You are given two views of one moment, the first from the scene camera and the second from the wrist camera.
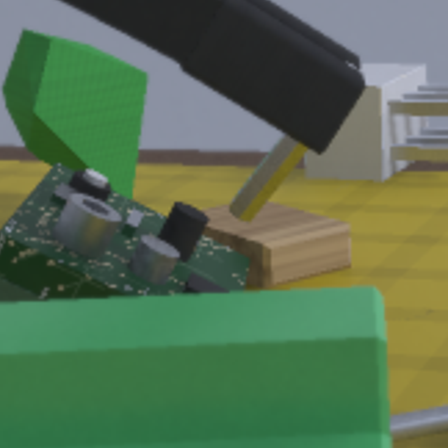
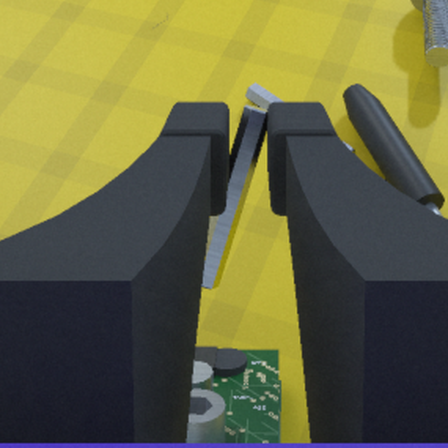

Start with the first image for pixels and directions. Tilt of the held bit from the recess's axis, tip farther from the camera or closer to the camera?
farther
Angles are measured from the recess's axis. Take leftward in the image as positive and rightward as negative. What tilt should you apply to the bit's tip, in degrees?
-9°
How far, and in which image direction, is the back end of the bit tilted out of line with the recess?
9° to the right
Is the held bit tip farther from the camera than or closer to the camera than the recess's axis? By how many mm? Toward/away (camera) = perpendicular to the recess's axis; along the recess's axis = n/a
farther, 1 mm
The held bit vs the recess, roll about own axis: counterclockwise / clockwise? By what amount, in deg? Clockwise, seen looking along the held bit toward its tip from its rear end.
counterclockwise, 2°
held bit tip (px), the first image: (239, 212)
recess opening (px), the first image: (95, 207)
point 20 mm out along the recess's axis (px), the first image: (145, 107)
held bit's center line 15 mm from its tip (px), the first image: (286, 153)
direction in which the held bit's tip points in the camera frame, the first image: [-0.58, 0.68, 0.45]
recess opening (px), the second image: (195, 405)
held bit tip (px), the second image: (204, 284)
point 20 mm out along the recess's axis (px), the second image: (193, 293)
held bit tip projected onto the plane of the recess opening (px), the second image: (205, 336)
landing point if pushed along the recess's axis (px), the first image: (212, 264)
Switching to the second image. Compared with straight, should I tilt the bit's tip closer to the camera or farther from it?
Farther from the camera.
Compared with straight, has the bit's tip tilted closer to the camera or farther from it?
Closer to the camera.
